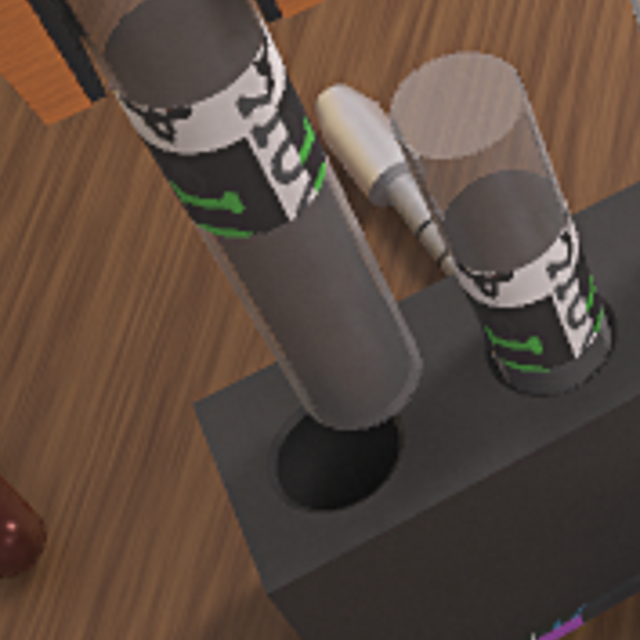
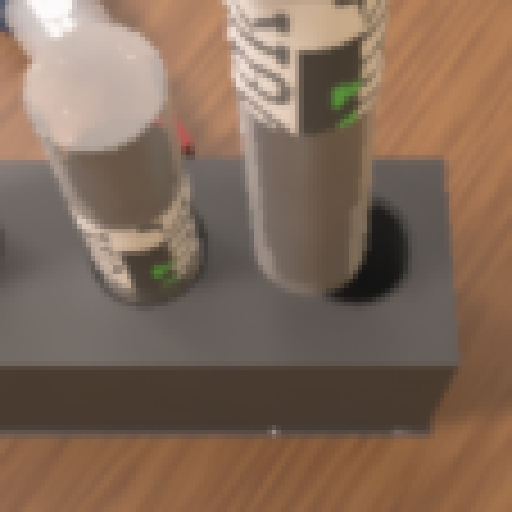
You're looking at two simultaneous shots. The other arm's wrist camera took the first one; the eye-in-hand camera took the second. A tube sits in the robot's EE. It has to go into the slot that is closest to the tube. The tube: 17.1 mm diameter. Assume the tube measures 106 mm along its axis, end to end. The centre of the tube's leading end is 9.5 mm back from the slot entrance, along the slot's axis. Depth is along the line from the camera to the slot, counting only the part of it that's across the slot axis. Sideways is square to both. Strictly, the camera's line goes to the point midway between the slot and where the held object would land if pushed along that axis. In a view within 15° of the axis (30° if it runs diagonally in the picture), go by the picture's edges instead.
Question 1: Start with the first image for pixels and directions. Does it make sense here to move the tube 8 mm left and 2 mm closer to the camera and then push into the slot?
No. Tilt the tube's rear end 3° farther from the camera, pivoting on its tip. Then make that move, and slide it straight in.
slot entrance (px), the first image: (336, 450)
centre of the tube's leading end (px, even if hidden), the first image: (362, 378)
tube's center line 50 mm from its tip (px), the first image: (260, 189)
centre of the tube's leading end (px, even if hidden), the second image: (309, 244)
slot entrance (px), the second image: (355, 247)
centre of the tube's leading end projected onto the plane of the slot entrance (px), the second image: (308, 263)
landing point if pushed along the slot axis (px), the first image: (380, 410)
